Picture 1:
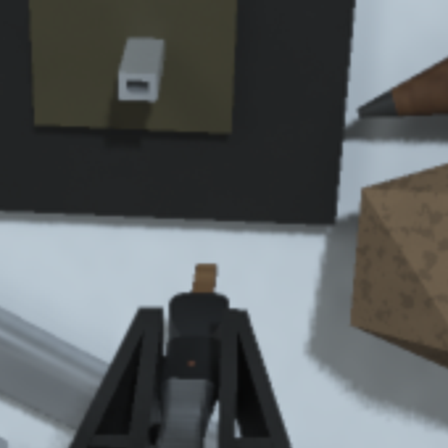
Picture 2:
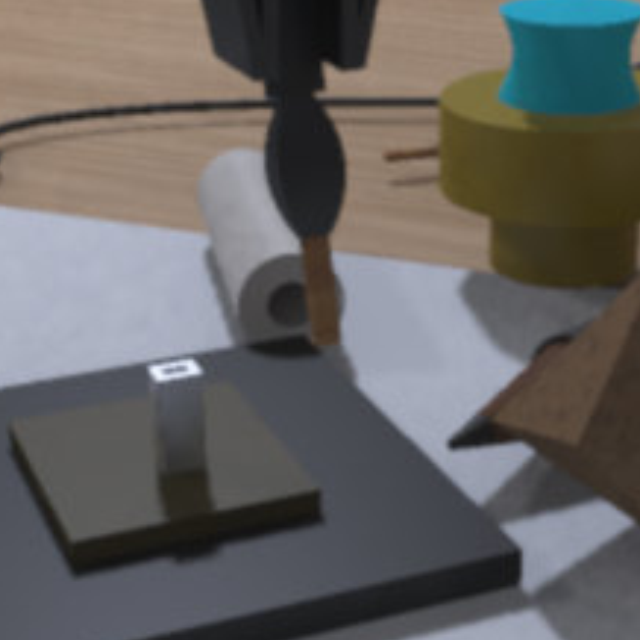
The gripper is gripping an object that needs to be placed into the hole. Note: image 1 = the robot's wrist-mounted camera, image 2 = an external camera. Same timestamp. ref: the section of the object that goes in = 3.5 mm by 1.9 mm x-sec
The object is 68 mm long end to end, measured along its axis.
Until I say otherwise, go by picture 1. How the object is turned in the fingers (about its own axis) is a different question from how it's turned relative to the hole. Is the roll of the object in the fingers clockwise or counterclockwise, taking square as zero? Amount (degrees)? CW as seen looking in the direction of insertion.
Can't tell exactly from this view: somewhere between 13° clockwise and 19° counterclockwise. I'd look again from closer, or from another side.
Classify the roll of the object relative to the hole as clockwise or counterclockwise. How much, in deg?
Can't tell exactly from this view: probably between 26° clockwise and 6° counterclockwise. A closer look or another angle would help.
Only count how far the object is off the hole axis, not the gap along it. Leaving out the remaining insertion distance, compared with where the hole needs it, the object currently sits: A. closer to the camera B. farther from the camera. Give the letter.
B
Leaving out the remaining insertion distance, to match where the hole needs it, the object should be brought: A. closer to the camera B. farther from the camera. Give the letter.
A
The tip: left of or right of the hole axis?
Right
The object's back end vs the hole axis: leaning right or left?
Left
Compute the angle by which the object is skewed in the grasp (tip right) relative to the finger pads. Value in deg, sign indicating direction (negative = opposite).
1
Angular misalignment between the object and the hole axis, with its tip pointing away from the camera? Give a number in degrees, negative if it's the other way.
14
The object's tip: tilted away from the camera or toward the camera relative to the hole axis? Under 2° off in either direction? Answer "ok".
Away
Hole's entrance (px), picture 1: (137, 87)
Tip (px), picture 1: (206, 268)
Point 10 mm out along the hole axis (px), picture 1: (131, 114)
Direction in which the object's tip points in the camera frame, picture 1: [0.01, -0.21, 0.98]
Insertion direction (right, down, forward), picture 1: [0.01, -0.44, 0.90]
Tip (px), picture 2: (327, 344)
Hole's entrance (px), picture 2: (175, 370)
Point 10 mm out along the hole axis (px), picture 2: (170, 303)
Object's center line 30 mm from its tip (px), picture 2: (297, 105)
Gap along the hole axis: 12 mm
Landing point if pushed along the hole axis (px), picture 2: (329, 430)
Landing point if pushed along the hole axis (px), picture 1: (209, 229)
